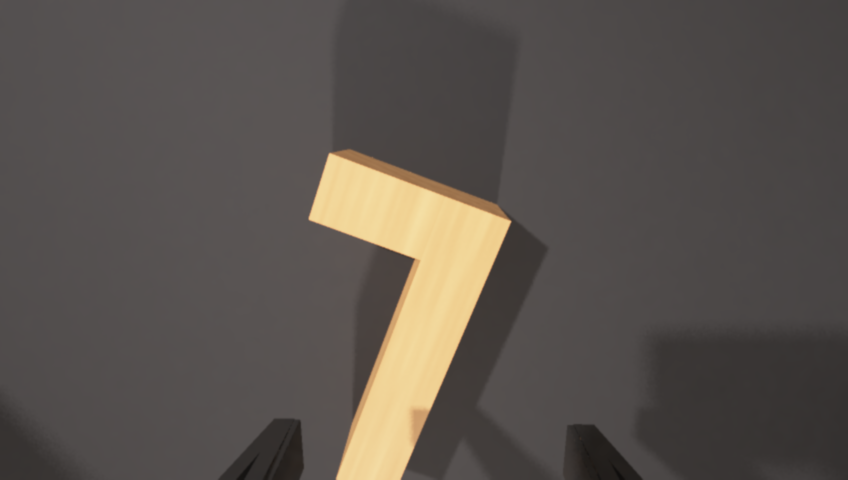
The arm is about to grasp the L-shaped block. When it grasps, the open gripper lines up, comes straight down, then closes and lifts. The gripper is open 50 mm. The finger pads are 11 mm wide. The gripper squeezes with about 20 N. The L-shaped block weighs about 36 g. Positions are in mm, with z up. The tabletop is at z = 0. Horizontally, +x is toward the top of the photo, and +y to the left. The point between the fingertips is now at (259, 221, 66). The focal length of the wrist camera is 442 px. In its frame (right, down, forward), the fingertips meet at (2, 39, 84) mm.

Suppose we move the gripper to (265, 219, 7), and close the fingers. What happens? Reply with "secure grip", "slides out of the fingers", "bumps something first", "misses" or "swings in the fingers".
secure grip

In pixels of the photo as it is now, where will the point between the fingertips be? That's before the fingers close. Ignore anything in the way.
(441, 303)
